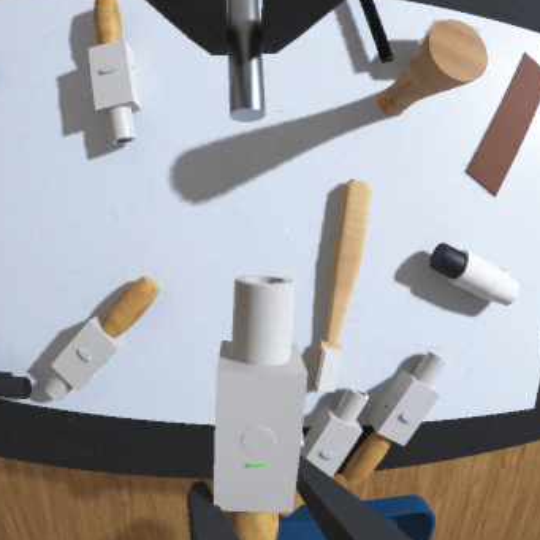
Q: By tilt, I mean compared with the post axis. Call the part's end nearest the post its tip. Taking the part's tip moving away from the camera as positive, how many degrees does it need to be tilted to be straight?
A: 10°
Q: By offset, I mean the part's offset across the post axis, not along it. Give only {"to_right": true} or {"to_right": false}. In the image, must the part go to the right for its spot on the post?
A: {"to_right": false}
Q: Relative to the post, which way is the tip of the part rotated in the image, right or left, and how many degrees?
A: Right, 5 degrees
